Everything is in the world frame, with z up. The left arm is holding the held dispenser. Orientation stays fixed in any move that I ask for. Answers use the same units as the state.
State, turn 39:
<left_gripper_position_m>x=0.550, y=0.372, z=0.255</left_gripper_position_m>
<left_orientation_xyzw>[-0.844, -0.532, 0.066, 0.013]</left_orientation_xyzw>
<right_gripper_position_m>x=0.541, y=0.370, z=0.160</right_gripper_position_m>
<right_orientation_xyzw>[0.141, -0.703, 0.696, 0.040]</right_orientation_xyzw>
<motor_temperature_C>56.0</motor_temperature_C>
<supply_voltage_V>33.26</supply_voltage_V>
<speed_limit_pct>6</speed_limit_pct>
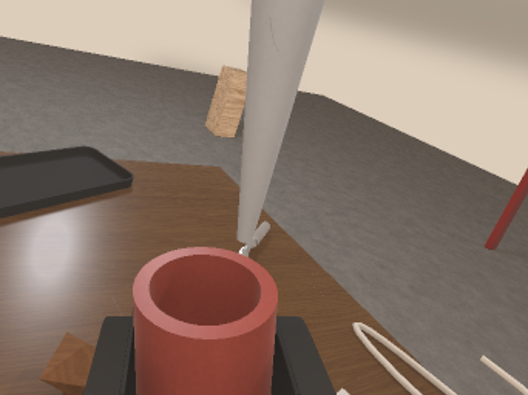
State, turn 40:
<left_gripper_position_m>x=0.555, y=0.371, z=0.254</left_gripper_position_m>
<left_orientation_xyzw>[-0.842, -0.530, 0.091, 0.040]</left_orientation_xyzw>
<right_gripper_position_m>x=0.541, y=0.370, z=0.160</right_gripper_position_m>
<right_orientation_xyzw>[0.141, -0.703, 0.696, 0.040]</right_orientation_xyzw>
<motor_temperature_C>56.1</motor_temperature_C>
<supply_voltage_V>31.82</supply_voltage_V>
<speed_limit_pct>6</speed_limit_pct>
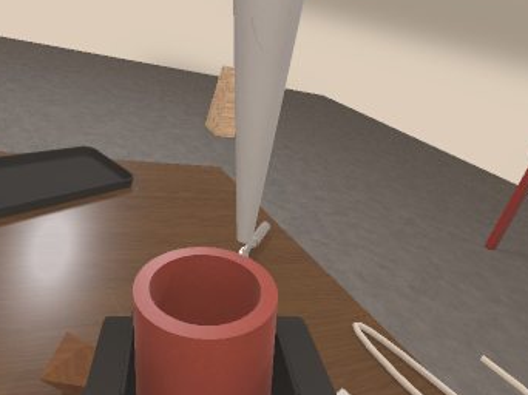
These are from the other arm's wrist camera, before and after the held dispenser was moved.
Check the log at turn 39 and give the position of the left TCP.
x=0.550, y=0.372, z=0.255
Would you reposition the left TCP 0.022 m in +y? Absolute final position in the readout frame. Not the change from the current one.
x=0.555, y=0.393, z=0.254
